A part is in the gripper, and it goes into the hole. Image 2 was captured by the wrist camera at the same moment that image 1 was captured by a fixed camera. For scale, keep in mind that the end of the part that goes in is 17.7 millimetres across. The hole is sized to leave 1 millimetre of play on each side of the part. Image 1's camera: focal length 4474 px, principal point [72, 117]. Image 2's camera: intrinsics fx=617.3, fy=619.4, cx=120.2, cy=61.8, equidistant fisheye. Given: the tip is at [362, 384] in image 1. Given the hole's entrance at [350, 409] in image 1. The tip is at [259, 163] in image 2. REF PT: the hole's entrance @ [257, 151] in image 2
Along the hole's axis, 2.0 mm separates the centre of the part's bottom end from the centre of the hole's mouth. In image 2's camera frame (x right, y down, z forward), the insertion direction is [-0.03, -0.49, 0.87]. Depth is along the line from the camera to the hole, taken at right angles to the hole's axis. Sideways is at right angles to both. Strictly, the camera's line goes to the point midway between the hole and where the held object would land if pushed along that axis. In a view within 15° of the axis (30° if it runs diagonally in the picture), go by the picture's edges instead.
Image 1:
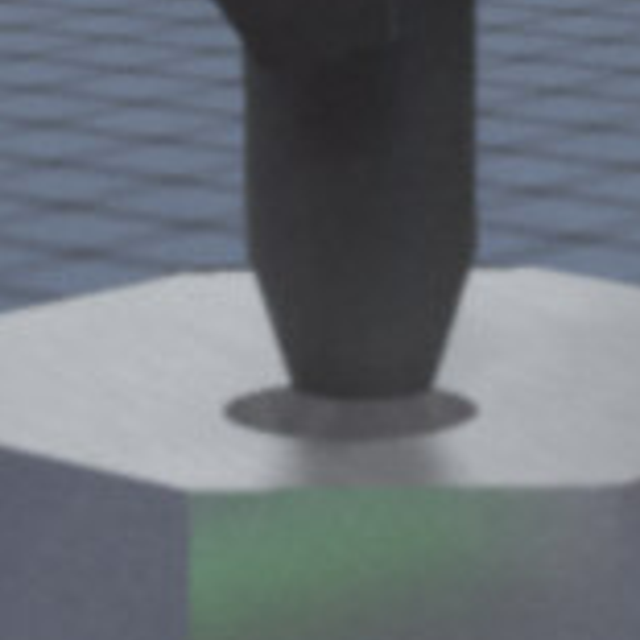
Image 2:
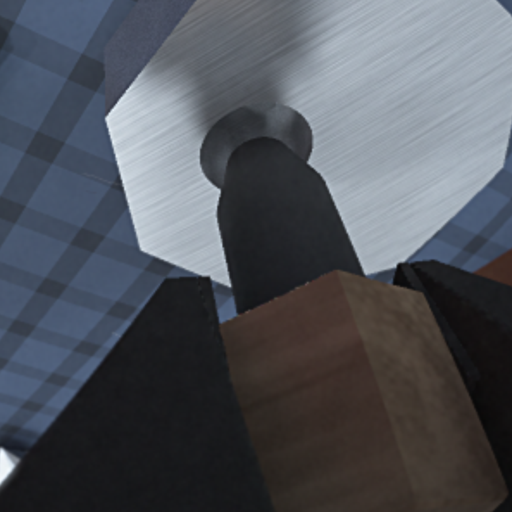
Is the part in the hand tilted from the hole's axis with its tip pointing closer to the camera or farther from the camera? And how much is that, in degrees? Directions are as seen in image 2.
0°
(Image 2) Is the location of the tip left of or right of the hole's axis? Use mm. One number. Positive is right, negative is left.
-0.4
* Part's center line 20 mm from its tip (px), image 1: [360, 126]
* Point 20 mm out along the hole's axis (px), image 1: [348, 153]
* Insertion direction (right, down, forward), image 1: [0.02, 0.98, 0.17]
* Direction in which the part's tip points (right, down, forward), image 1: [0.02, 0.98, 0.17]
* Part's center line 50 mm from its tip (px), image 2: [342, 437]
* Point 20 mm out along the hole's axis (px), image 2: [285, 236]
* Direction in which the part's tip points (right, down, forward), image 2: [-0.03, -0.49, 0.87]
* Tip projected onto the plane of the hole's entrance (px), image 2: [256, 156]
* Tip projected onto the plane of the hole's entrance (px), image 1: [362, 410]
